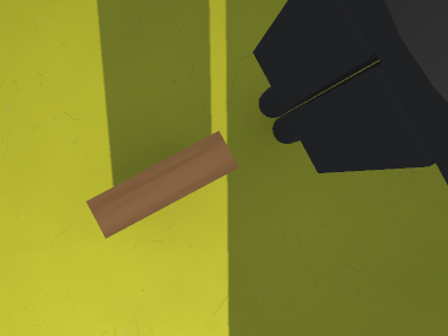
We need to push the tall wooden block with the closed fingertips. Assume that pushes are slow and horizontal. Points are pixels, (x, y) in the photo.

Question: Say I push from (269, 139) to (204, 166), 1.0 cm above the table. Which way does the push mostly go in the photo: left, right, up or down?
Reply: left

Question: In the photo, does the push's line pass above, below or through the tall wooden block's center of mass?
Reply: Through it

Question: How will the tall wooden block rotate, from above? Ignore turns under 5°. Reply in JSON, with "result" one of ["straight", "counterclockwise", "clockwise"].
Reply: {"result": "straight"}
